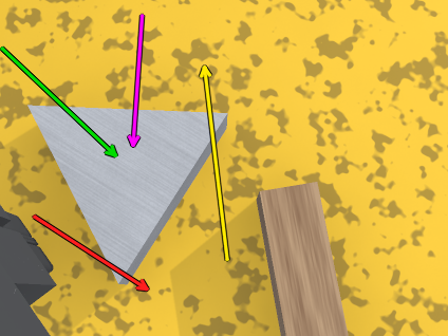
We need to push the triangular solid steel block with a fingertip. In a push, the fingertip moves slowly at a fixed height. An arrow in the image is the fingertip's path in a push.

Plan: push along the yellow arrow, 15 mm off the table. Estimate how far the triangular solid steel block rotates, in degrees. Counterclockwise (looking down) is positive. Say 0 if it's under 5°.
30

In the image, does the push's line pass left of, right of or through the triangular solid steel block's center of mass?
Right of it

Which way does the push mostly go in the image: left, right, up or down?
up
